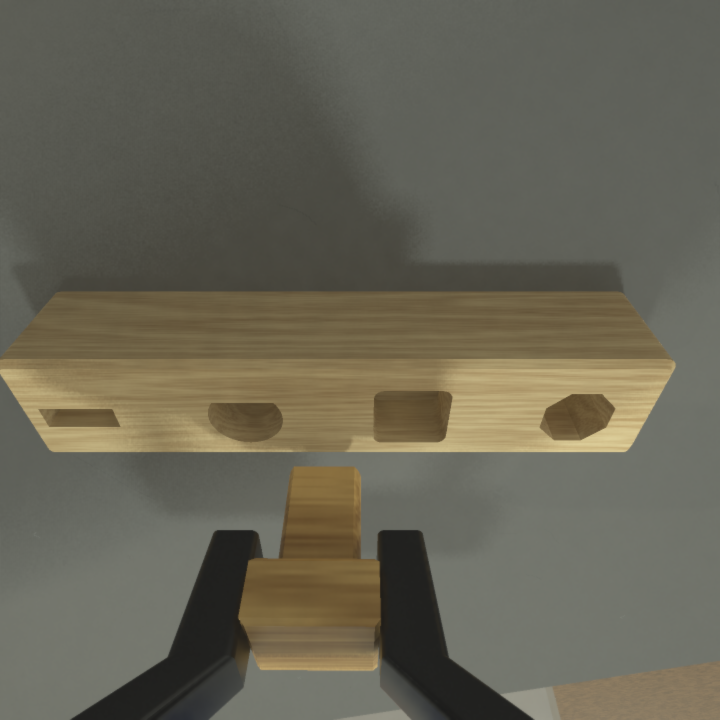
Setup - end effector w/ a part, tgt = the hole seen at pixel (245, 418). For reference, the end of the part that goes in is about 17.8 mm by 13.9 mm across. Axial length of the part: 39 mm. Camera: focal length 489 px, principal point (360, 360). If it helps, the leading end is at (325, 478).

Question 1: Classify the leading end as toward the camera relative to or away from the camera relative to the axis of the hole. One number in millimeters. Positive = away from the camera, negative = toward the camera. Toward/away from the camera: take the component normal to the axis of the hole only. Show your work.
Leading end at (325, 478), hole at (245, 418)
Gap along the axis ≈ 10.5 mm
Pushed straight in, it lands at (327, 445)
Its miss has a component of 17.2 px away from the camera
Scale that way ≈ 2.55 px/mm
Offset = 17.2 / 2.55 = 6.7 mm
Answer: 6.7

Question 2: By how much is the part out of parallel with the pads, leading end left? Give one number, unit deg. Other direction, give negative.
0

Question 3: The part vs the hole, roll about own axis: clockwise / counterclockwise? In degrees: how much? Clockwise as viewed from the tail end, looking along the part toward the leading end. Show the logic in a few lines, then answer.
Across its leading end, its midline runs from (289, 478) to (360, 479)
Matched to the hole, that would run from (289, 478) to (360, 479)
So it's rolled about 0°
Answer: 0 degrees

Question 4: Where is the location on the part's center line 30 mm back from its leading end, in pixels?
(316, 603)

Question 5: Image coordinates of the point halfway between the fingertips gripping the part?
(319, 550)

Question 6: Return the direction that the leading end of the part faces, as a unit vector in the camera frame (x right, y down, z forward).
[0.01, -0.66, 0.75]

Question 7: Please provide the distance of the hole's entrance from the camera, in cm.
12.7 cm

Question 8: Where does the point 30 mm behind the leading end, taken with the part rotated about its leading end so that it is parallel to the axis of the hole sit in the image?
(317, 603)
